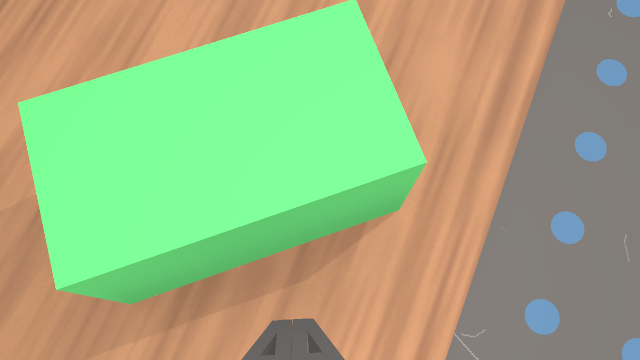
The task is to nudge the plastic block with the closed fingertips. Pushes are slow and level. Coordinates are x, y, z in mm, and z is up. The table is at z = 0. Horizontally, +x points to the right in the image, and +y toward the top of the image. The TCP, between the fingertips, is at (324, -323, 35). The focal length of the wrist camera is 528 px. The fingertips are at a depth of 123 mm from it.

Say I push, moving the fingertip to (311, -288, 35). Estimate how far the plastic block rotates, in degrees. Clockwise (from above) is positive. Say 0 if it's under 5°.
0

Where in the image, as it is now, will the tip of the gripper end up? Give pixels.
(244, 188)

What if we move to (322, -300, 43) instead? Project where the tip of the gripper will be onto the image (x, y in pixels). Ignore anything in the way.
(285, 227)

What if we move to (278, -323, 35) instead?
(98, 332)

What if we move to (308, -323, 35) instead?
(227, 332)
